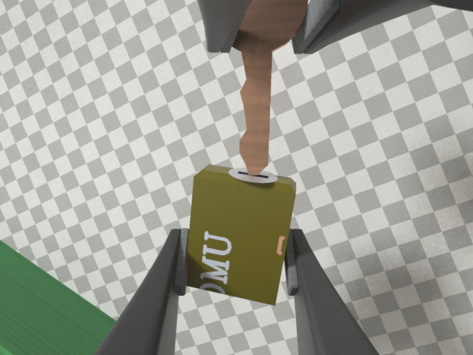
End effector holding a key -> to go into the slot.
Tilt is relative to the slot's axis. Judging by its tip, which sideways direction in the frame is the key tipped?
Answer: Right
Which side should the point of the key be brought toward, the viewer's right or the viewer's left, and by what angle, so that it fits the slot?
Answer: The viewer's left, 6°
